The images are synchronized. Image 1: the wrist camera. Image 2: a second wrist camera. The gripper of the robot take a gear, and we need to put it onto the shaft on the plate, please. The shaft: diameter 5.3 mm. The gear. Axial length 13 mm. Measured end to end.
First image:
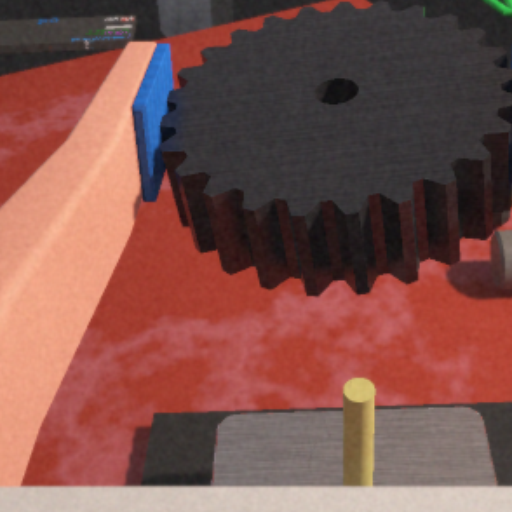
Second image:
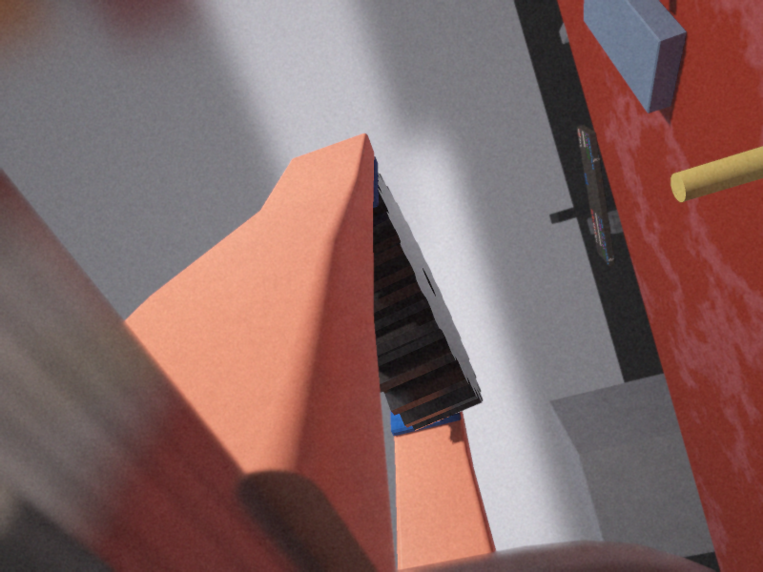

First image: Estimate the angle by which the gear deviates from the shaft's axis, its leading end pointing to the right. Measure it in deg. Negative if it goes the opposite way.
6
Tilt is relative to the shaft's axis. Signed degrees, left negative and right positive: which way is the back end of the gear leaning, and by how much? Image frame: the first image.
-6°
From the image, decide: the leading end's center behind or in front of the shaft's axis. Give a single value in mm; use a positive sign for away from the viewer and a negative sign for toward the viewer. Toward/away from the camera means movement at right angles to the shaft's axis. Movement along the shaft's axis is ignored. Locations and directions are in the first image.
-3.1
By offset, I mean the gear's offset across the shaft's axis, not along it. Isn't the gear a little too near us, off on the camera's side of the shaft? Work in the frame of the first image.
Yes
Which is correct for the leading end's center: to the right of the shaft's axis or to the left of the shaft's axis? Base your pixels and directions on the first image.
Left
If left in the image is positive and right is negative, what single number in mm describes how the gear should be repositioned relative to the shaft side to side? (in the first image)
-2.2 mm
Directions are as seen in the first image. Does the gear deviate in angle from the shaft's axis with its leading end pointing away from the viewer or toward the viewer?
Away
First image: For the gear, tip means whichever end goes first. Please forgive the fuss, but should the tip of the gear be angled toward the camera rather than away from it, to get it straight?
Yes
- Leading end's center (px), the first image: [346, 165]
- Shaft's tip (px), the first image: [359, 389]
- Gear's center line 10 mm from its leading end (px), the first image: [338, 109]
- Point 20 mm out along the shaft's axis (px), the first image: [360, 298]
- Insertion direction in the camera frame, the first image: [0.00, 0.89, 0.46]
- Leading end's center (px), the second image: [429, 282]
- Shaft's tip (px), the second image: [678, 187]
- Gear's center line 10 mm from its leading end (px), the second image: [382, 303]
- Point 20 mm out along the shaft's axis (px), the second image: [565, 221]
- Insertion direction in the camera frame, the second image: [0.94, -0.28, -0.18]
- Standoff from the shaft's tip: 47.3 mm
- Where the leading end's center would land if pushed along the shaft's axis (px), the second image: [687, 206]
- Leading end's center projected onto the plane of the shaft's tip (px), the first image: [345, 404]
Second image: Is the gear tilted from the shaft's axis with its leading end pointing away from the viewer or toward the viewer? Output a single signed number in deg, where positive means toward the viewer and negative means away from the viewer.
-1
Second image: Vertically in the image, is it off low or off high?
Low
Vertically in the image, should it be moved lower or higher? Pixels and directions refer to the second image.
Higher
